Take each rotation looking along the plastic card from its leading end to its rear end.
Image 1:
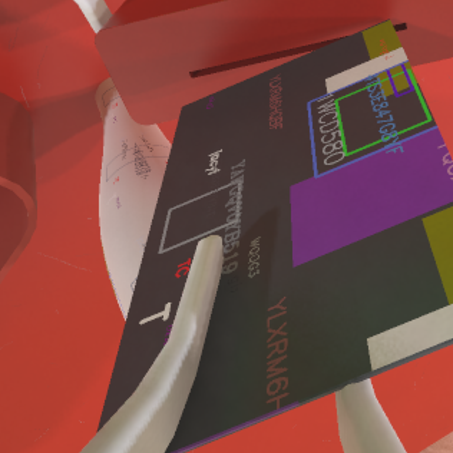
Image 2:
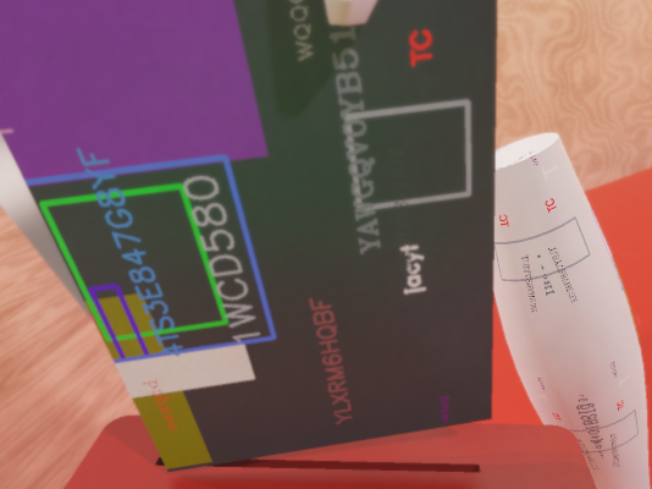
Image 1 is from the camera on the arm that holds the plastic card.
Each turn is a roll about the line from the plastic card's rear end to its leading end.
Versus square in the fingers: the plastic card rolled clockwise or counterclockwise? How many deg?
Clockwise, 25 deg

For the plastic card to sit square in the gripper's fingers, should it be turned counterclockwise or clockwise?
Counterclockwise
